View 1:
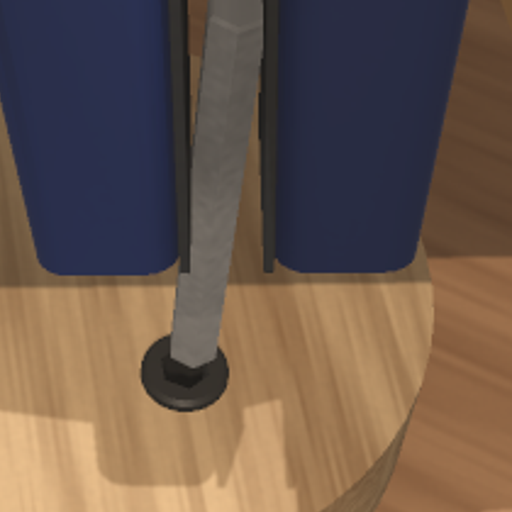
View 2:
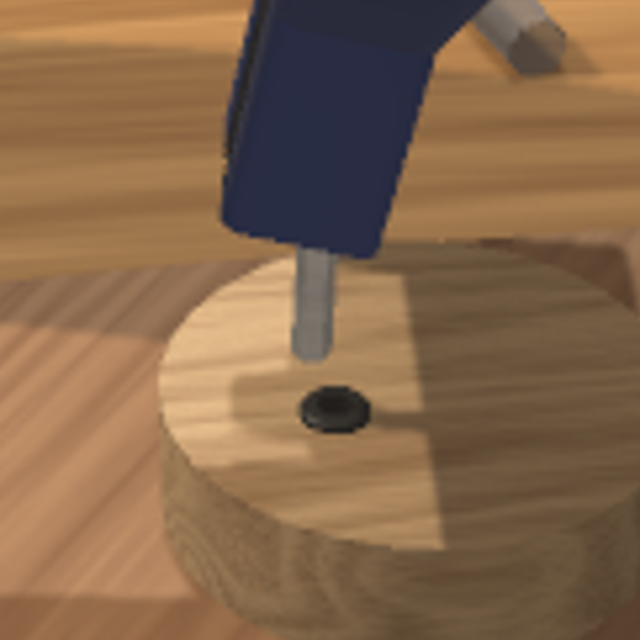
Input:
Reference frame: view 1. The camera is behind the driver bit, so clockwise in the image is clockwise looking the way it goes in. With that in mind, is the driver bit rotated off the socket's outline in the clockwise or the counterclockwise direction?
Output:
It's rotated off in the clockwise direction.

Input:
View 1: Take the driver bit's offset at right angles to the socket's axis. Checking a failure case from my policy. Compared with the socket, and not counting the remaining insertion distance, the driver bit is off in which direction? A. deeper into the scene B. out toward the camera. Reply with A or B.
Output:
B

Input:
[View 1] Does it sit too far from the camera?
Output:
No.

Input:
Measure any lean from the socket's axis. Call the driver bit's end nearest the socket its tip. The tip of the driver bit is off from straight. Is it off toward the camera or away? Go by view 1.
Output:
toward

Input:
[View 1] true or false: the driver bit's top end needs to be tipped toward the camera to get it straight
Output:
true

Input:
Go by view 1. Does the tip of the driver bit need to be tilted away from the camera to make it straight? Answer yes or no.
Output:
yes
